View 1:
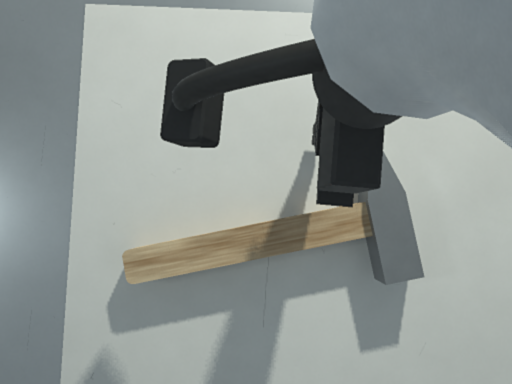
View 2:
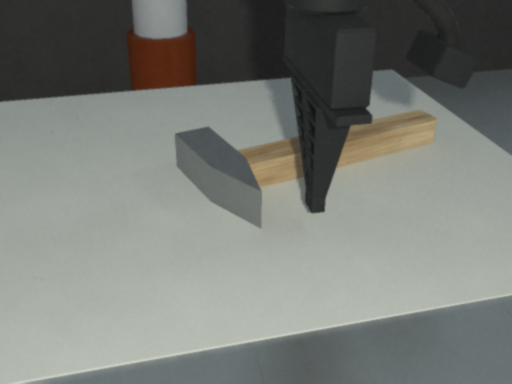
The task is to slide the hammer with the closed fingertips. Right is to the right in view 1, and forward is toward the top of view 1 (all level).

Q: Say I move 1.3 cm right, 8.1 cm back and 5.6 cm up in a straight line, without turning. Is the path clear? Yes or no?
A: Yes
